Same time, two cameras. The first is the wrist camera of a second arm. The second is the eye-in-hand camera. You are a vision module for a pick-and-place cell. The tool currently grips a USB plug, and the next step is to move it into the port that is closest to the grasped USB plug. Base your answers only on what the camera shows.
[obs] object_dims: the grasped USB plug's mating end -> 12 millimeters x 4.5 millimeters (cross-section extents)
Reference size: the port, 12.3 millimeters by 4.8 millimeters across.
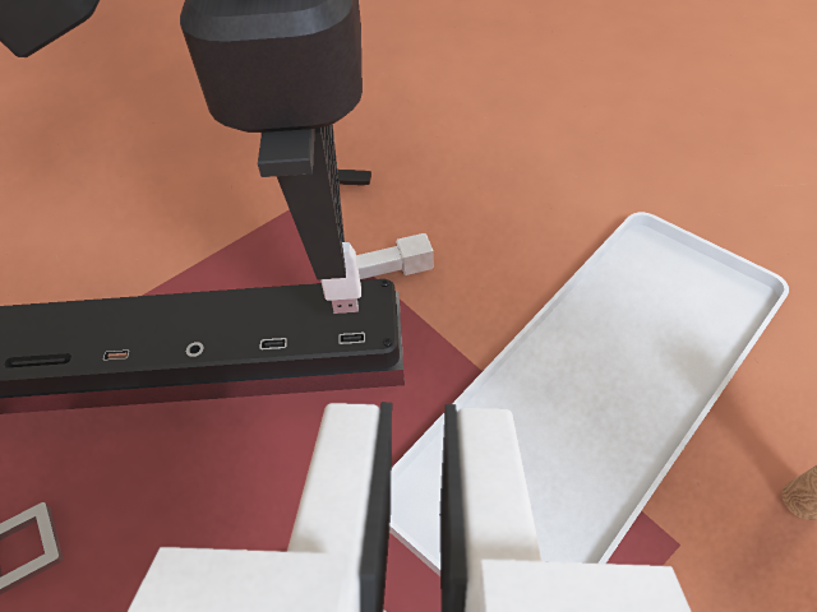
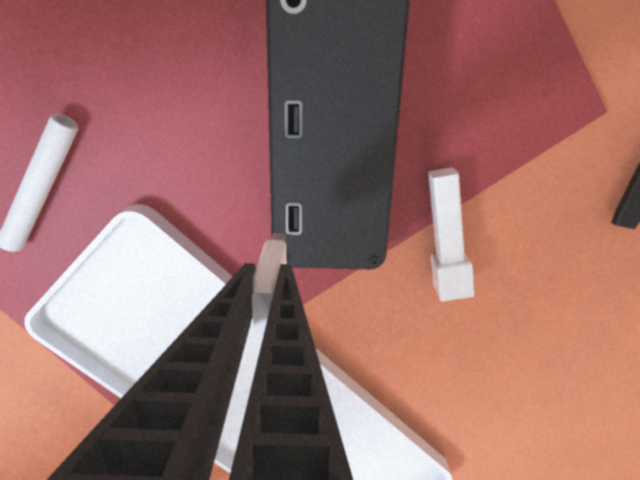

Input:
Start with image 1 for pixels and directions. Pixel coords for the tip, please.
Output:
(346, 309)
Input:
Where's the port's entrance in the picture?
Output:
(351, 338)
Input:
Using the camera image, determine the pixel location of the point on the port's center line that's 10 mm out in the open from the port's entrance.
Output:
(349, 327)
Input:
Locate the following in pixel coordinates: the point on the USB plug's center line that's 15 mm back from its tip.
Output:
(342, 289)
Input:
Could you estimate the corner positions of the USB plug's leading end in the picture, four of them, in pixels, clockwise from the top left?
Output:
(334, 306), (358, 304), (358, 312), (334, 313)
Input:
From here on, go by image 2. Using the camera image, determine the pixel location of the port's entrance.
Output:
(293, 219)
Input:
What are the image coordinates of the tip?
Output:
(279, 248)
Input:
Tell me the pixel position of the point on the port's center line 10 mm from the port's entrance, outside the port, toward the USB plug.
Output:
(291, 227)
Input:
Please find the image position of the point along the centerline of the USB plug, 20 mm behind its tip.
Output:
(273, 273)
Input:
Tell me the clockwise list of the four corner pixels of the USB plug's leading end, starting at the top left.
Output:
(272, 232), (285, 233), (285, 262), (273, 262)
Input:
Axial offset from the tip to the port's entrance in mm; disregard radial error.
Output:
29 mm
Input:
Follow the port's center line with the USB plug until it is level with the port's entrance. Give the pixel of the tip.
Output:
(286, 219)
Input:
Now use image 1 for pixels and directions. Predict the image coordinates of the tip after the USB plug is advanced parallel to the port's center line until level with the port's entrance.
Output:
(352, 343)
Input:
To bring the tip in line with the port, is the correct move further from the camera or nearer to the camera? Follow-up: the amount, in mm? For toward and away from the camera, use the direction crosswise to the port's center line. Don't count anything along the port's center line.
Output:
3 mm further
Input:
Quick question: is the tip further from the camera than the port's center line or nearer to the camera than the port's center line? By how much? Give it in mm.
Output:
3 mm nearer
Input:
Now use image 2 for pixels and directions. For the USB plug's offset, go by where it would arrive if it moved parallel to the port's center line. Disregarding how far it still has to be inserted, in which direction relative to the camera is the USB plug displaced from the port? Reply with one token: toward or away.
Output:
away
